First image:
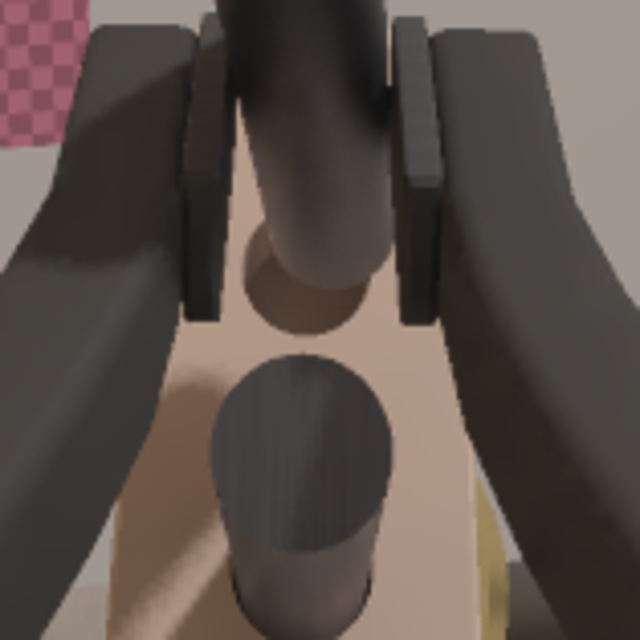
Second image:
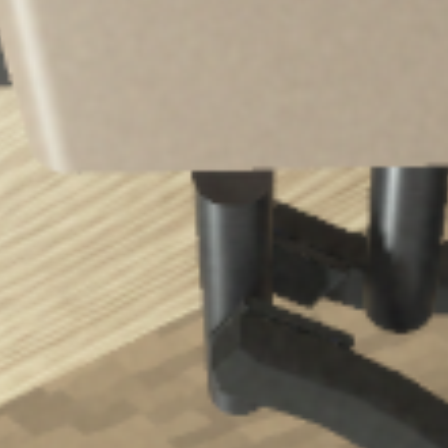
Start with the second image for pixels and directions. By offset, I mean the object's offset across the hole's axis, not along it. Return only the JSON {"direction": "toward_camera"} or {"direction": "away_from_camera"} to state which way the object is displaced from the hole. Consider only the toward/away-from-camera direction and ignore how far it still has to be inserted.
{"direction": "toward_camera"}
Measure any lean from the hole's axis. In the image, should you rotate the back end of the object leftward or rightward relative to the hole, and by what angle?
Rightward, 1.8°
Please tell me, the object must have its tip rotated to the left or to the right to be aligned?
To the left.
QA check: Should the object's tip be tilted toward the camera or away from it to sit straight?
The tip should be tilted 3.9° away from the camera.
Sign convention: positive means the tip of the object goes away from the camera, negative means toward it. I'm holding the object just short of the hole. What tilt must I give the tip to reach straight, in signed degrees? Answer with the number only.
3.9
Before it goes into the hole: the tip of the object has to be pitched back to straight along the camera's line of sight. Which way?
Away from the lens
